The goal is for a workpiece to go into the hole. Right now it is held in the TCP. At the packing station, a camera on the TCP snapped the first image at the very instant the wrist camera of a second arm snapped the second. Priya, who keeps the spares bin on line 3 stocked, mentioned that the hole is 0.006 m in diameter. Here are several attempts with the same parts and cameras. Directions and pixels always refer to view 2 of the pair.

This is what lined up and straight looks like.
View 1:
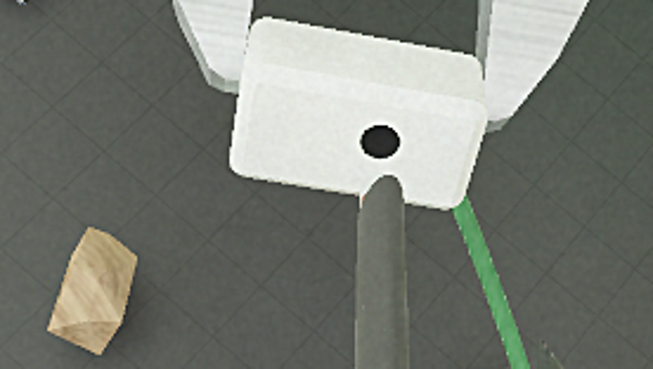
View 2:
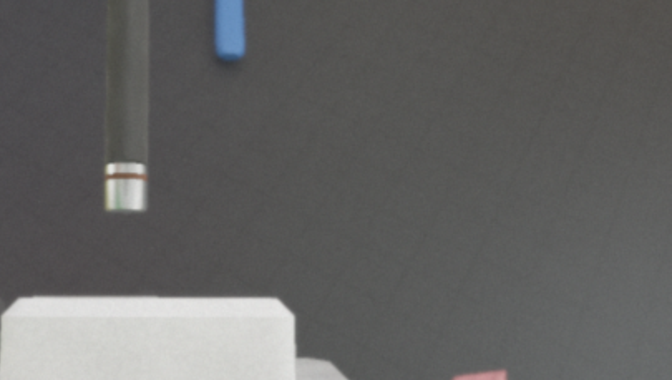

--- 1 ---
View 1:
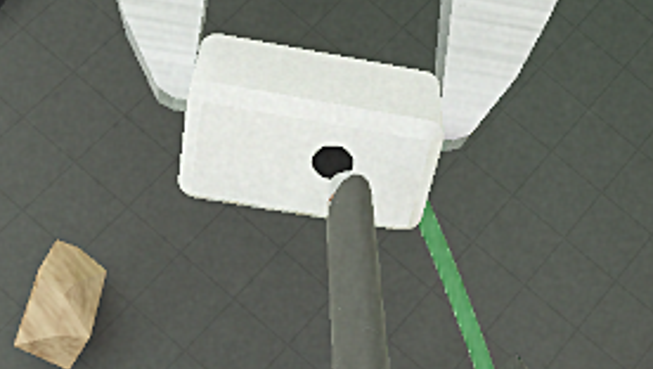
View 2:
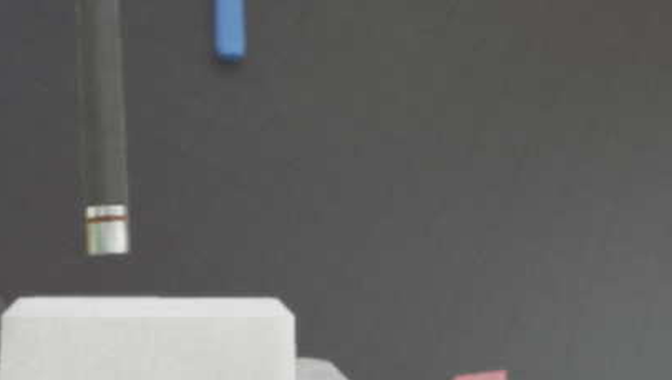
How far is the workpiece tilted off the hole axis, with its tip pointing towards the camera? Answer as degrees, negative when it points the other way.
0
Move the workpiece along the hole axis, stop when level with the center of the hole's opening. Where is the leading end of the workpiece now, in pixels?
[108, 298]

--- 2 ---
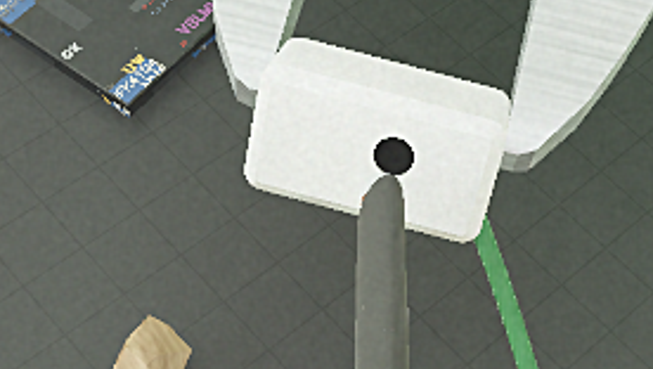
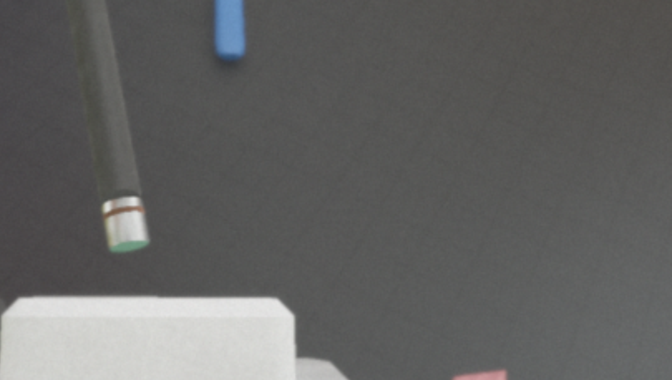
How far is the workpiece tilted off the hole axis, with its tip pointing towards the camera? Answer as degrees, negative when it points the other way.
11
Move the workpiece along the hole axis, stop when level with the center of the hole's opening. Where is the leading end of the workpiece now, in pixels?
[128, 298]

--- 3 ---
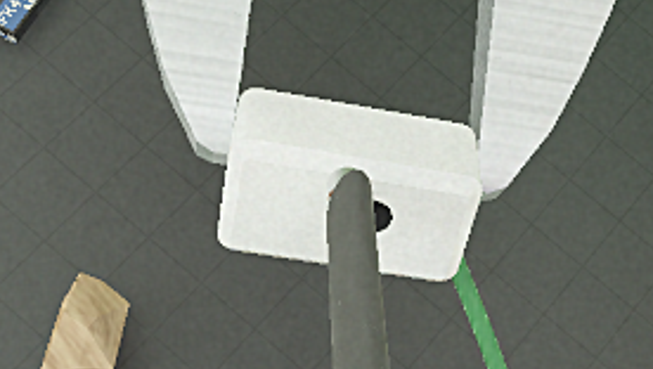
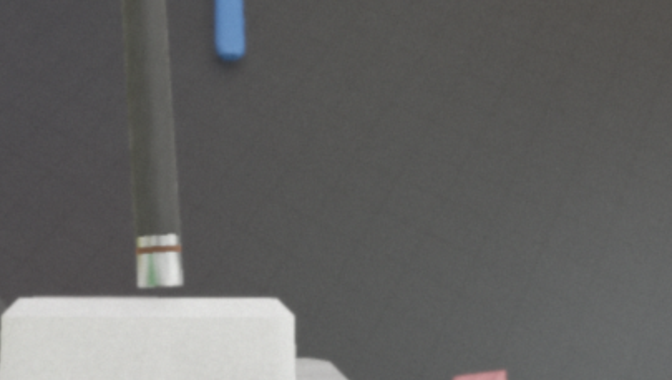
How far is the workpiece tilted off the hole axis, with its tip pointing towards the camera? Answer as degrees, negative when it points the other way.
0
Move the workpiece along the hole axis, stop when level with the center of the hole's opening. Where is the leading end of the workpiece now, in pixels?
[160, 299]

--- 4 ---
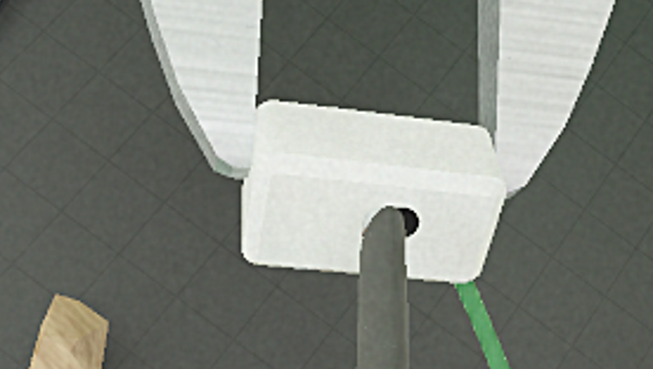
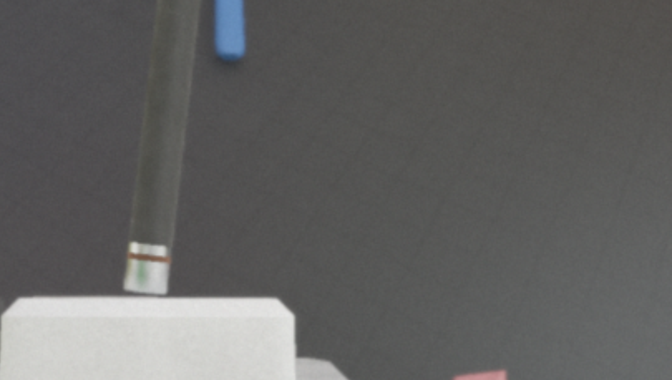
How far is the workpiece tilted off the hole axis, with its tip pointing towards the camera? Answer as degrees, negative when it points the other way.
-4
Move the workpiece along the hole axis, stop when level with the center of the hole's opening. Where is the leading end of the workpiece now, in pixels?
[144, 298]

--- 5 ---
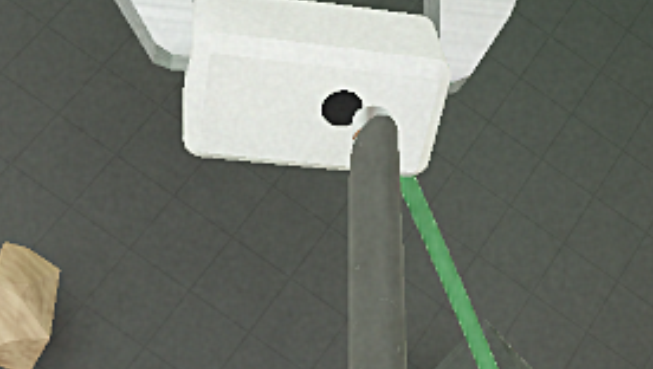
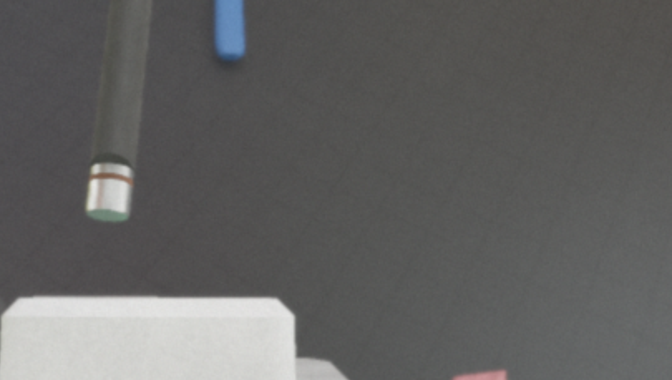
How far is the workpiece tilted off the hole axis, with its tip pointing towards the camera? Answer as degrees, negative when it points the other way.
11
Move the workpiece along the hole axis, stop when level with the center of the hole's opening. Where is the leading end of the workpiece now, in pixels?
[106, 299]
